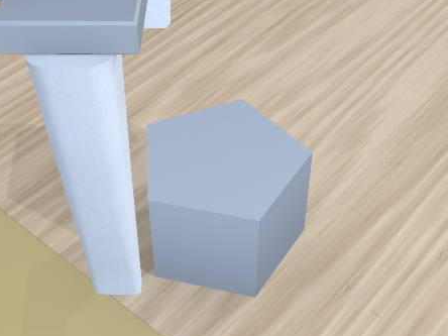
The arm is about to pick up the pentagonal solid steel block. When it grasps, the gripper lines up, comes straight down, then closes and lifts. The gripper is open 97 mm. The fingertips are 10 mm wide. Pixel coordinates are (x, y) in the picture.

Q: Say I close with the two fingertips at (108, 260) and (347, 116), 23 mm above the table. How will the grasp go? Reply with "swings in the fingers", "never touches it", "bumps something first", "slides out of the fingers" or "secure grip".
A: secure grip
